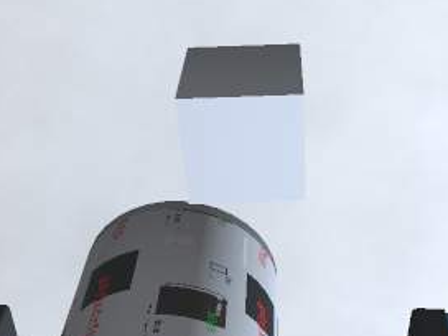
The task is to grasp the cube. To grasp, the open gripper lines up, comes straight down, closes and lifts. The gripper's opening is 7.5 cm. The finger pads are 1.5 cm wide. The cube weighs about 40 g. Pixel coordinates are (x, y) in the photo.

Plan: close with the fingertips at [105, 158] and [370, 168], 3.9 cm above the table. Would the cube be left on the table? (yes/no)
yes
